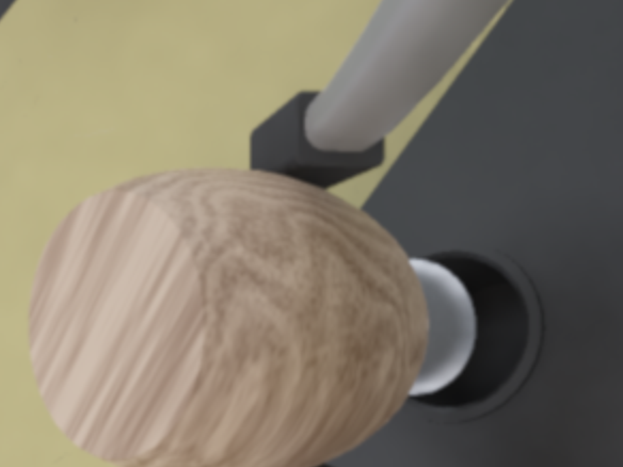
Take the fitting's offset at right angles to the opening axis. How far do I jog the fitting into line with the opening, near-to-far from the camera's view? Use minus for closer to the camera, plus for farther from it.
-4.3 mm

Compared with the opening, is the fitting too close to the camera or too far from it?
Too far

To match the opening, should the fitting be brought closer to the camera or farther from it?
Closer

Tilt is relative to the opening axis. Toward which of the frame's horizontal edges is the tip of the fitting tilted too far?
Toward the top edge

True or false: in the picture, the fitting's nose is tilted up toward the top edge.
True

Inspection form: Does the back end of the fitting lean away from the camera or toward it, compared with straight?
The back end leans 3° toward the camera.

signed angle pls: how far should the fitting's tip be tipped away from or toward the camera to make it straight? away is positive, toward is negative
-3°
